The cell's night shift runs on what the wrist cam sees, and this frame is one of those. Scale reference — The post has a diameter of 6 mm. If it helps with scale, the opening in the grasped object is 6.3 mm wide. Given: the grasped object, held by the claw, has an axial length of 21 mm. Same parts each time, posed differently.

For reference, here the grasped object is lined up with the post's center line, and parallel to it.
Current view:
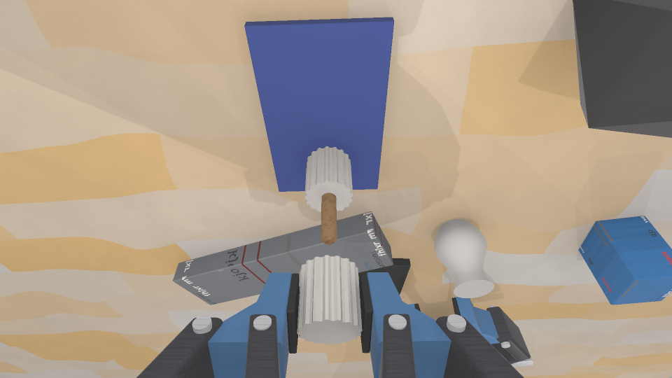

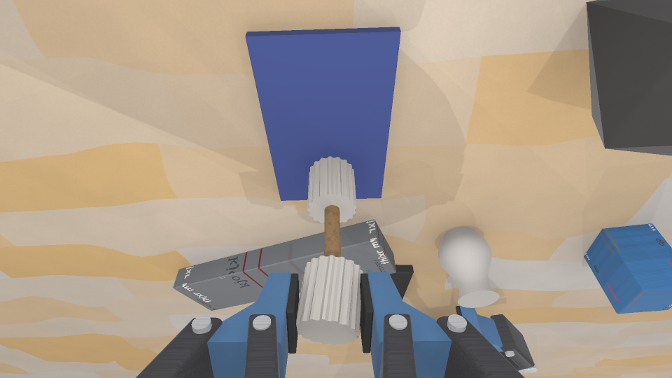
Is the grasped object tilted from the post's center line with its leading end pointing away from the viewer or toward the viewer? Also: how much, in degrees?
0.6° away
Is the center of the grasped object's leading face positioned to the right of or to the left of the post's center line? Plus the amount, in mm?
0.4 mm right
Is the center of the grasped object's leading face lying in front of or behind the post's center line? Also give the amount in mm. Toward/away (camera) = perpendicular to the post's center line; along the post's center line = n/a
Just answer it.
1.3 mm in front
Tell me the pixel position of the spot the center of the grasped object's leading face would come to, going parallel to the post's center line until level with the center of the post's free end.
x=333, y=255
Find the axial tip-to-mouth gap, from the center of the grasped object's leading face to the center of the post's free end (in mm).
6.0

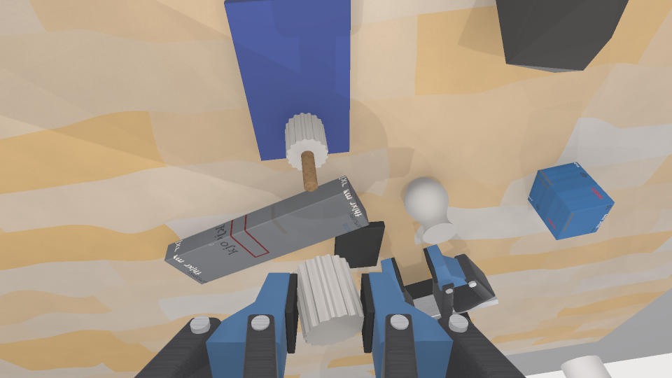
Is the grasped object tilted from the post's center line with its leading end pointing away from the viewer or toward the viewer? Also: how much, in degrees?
0.7° away
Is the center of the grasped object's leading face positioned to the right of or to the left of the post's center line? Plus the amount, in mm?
0.0 mm
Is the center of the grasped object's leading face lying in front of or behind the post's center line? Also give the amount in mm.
0.1 mm in front
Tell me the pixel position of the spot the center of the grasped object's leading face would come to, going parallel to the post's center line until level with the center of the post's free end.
x=311, y=188
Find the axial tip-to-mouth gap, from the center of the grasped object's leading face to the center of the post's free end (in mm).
39.7

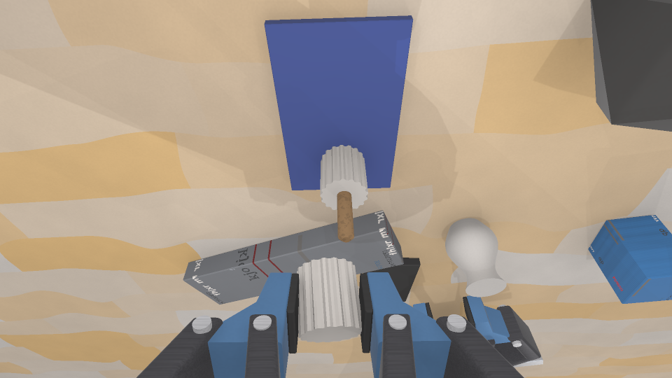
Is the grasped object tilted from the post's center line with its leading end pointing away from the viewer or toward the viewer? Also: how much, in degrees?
7.8° toward
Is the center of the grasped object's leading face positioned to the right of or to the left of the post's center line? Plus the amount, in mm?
7.3 mm left
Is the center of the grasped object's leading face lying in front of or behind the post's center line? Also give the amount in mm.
0.8 mm in front
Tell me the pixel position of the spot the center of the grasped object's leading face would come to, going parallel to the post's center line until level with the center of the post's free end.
x=326, y=239
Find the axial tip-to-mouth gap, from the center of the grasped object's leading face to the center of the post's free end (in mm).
12.6

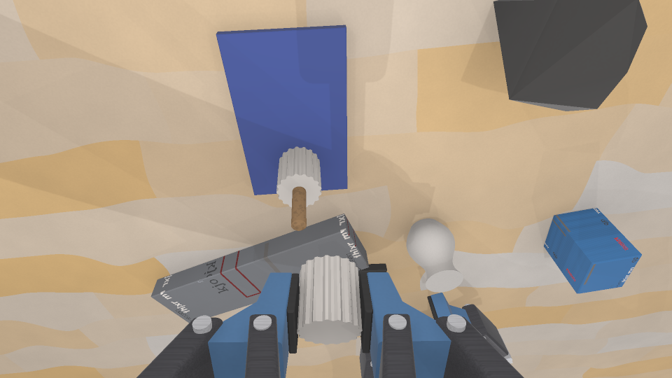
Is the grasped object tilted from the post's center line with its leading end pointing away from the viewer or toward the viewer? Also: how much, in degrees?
6.7° toward
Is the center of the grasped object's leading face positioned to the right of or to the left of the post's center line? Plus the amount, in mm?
10.5 mm right
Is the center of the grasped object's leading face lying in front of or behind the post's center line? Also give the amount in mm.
0.9 mm in front
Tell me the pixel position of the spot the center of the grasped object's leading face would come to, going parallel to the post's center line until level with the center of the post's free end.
x=325, y=225
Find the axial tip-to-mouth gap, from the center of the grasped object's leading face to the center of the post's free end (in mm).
21.5

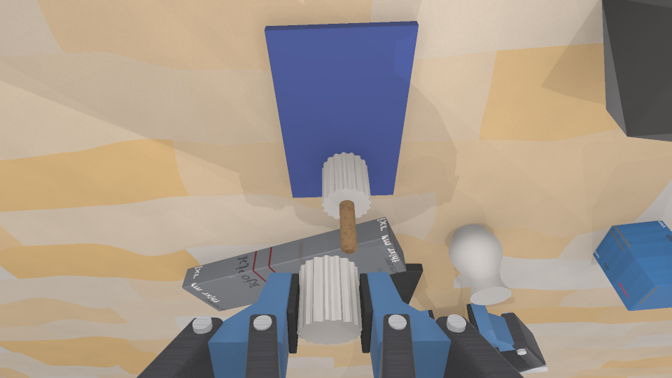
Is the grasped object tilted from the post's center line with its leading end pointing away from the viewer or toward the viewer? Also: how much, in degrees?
0.0°
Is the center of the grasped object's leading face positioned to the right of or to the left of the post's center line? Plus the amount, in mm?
7.5 mm left
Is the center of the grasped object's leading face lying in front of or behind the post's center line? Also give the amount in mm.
0.1 mm behind
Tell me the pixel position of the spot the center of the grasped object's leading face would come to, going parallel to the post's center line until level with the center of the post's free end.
x=328, y=252
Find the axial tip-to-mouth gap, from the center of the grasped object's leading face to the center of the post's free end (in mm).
7.4

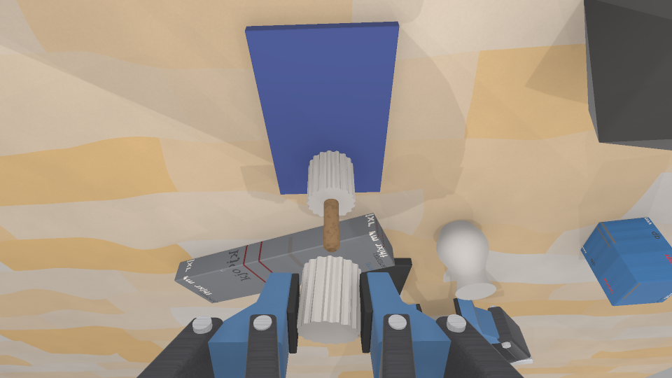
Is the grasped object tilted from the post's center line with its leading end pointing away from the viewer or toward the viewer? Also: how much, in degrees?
0.2° away
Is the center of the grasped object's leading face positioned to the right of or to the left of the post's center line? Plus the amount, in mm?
0.1 mm right
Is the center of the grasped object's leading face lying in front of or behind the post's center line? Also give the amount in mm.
1.6 mm in front
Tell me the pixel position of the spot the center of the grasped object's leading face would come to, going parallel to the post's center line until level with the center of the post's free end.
x=331, y=247
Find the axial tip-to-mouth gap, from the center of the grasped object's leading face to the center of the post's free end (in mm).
9.0
